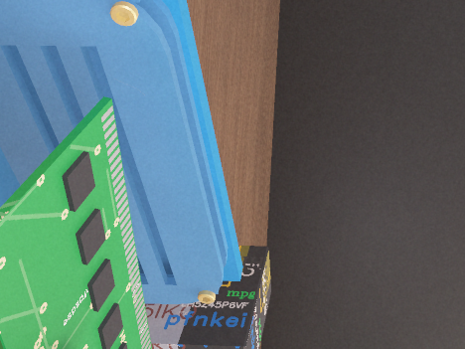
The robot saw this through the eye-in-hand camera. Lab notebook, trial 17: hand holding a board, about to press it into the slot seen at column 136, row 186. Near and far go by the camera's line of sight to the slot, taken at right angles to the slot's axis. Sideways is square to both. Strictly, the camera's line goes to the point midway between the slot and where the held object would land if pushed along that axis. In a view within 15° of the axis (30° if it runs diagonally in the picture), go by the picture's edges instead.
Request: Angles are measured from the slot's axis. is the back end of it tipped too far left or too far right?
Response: left
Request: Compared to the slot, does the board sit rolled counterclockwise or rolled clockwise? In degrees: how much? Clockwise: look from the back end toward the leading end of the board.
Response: clockwise, 4°
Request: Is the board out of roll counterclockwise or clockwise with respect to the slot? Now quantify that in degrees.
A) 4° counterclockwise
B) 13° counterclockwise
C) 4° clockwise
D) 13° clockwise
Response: C
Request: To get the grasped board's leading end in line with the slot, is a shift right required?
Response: no
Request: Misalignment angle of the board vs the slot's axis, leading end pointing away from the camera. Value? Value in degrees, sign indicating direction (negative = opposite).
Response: 1
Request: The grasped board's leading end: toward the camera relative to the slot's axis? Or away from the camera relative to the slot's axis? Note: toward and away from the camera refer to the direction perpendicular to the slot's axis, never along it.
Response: away
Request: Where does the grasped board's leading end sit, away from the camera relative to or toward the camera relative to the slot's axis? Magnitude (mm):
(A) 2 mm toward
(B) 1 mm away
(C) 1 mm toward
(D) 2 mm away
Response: D
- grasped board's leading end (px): (132, 245)
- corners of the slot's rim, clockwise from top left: (80, 48), (96, 48), (176, 284), (165, 283)
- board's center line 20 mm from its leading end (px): (78, 327)
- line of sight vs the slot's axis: 55°
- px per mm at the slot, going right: 4.6
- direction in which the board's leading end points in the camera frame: [0.25, -0.53, 0.81]
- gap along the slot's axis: 13 mm
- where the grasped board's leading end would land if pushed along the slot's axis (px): (149, 195)
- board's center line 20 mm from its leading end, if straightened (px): (102, 337)
